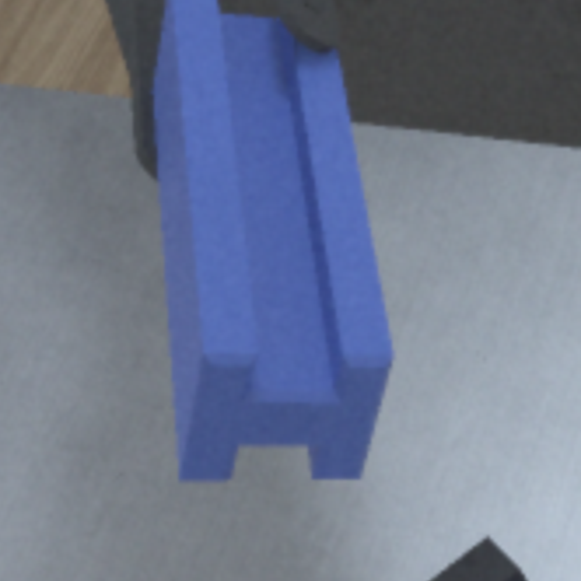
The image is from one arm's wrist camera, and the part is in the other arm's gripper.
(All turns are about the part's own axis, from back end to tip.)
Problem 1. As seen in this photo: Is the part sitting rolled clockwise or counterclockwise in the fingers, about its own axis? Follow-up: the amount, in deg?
counterclockwise, 31°
